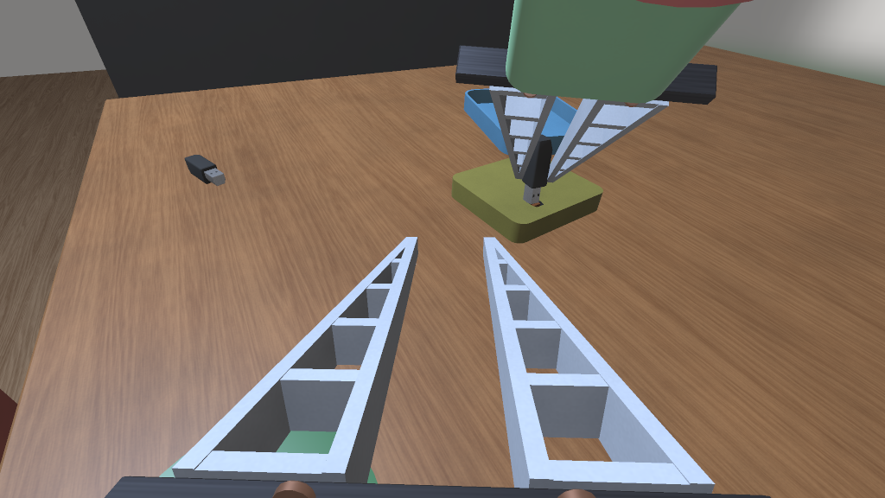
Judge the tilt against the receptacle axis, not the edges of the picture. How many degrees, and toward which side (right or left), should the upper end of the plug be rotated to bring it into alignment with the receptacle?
3° to the right
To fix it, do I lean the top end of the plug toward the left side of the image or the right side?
Right side
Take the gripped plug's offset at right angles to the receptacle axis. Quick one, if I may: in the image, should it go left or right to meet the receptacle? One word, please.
right
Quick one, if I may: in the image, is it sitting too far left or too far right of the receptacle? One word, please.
left
